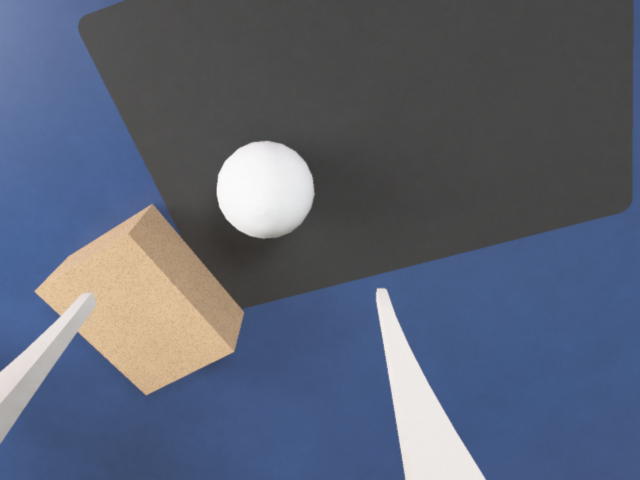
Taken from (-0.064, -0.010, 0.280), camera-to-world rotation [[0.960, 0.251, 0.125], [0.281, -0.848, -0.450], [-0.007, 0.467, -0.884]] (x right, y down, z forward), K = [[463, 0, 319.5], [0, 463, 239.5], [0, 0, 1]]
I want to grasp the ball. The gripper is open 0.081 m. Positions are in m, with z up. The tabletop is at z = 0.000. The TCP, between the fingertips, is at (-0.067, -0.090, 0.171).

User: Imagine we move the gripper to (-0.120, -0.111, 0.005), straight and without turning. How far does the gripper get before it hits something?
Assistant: About 0.133 m

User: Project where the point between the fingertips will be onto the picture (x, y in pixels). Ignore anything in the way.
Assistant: (188, 146)

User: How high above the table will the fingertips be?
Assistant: 0.005 m
